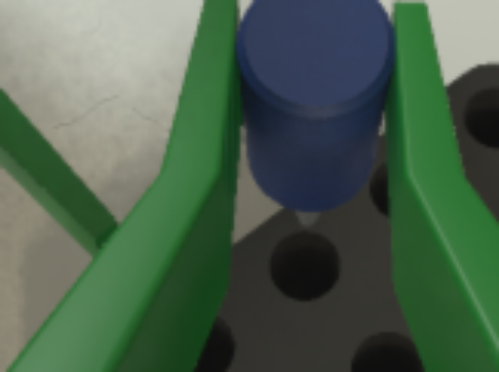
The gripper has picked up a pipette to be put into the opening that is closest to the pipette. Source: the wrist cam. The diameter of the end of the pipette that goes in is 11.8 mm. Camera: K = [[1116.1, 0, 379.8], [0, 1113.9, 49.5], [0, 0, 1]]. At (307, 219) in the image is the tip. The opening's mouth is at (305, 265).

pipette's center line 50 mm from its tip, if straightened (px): (307, 93)
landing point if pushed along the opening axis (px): (307, 273)
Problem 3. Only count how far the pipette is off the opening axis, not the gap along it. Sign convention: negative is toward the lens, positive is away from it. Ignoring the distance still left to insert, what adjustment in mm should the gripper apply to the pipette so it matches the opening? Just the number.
1.5
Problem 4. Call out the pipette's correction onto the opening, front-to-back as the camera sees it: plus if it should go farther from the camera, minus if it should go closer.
+1.5 mm
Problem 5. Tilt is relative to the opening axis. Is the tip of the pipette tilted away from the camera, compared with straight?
Yes
